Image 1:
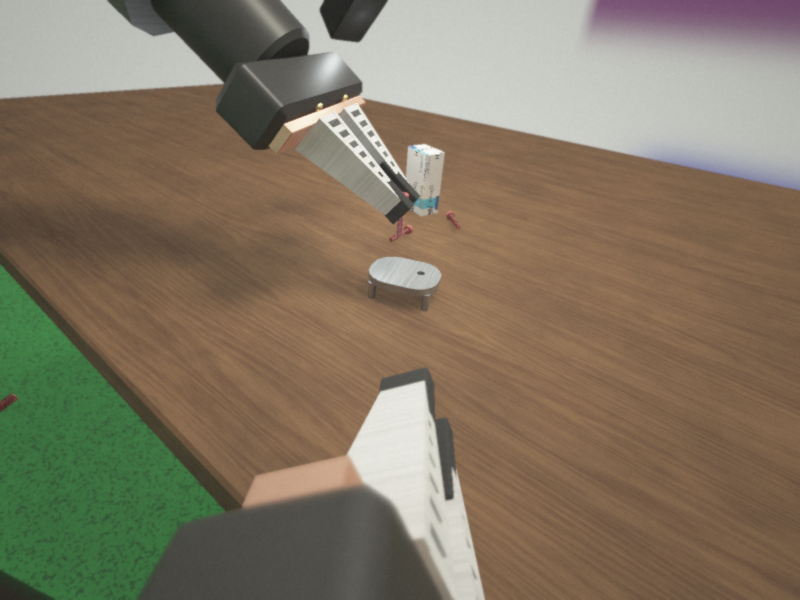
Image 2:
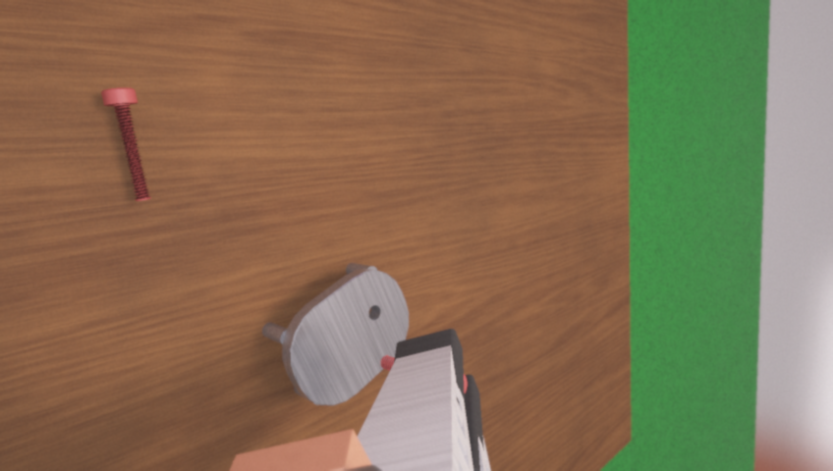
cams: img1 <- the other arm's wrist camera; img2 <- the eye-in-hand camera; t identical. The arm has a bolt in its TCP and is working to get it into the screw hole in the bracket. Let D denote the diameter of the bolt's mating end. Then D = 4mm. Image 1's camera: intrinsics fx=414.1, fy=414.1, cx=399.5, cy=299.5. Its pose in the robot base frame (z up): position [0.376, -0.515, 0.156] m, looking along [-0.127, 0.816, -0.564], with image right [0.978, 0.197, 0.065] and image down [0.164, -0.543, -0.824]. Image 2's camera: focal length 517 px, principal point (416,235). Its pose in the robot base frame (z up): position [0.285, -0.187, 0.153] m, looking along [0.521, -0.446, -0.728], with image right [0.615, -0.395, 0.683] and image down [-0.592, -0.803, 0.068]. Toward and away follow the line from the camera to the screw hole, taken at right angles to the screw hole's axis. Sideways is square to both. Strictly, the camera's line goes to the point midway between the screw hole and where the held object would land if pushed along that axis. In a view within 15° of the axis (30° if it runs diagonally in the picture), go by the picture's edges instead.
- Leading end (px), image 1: (399,237)
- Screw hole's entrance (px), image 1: (420,273)
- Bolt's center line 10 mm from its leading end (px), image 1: (400,222)
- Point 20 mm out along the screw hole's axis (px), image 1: (423,246)
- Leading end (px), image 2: (385,361)
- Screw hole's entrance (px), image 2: (374,312)
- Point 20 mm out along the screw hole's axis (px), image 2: (414,324)
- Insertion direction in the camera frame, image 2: [-0.68, -0.07, 0.73]
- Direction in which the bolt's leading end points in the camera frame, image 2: [-0.69, -0.05, 0.73]
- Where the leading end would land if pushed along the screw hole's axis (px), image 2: (339,344)
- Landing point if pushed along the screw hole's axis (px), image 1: (396,268)
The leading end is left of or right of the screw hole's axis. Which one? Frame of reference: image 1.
Left
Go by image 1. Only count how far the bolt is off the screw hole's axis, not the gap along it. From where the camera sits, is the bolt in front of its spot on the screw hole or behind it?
behind
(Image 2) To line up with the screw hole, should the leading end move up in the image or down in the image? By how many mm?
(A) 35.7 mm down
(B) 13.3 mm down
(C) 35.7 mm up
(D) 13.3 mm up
D
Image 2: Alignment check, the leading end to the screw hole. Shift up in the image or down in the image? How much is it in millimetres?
Up, 13.3 mm
